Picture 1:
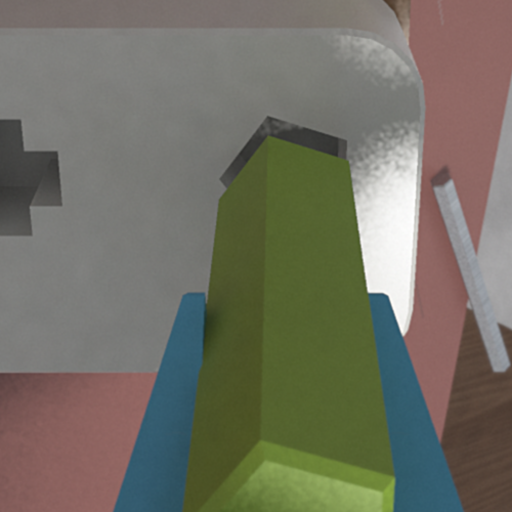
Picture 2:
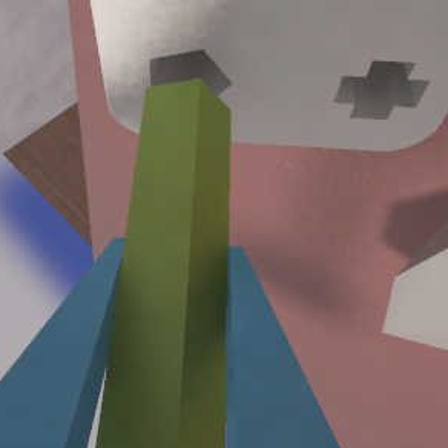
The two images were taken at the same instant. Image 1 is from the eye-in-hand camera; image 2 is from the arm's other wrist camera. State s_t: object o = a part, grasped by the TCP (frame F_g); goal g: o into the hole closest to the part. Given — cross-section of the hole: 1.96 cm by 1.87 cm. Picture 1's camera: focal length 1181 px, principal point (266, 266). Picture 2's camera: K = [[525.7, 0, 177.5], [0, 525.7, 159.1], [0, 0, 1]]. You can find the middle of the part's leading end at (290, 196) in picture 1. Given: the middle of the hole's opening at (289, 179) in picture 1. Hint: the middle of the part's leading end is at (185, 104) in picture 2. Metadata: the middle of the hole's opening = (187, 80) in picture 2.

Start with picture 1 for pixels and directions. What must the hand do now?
It's lined up and straight, so push it straight in.
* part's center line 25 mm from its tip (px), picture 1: (291, 276)
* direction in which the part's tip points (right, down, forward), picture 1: [0.01, -0.44, 0.90]
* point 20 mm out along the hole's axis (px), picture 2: (180, 152)
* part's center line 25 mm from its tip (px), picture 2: (176, 203)
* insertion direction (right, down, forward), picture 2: [0.08, -0.81, 0.58]
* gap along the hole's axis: 7 mm
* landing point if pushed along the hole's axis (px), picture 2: (187, 81)
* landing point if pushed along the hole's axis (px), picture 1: (289, 178)
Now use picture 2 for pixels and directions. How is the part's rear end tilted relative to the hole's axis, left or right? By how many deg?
1° right
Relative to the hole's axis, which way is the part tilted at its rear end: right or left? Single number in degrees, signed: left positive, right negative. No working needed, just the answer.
-1
